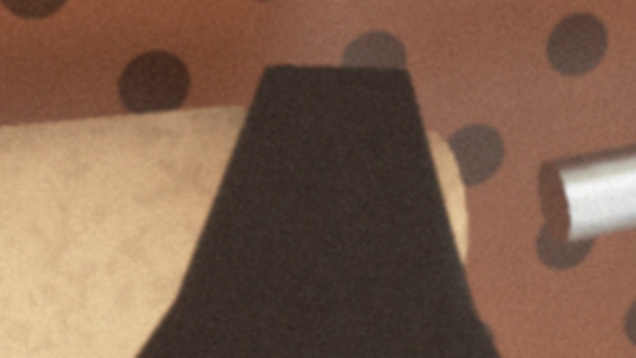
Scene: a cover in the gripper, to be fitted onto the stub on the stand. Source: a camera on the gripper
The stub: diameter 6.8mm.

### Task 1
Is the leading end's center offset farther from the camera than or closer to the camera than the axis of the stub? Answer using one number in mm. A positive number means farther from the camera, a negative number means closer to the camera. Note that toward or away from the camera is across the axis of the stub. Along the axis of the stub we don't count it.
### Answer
-3.1

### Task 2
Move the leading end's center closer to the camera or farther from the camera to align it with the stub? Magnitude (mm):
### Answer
farther, 3.1 mm

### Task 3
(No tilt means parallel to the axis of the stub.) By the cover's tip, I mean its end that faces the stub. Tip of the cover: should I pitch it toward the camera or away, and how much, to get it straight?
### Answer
Toward, 3°

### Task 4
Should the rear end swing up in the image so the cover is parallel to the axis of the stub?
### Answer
no

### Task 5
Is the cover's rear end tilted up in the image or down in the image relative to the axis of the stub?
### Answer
up
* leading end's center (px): (440, 209)
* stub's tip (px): (554, 202)
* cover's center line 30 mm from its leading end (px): (55, 252)
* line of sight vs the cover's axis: 70°
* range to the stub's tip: 15.0 cm
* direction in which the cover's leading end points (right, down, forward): [0.95, -0.06, 0.31]
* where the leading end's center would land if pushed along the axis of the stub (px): (564, 184)
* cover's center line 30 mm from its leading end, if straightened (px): (57, 285)
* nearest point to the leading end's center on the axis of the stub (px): (432, 226)
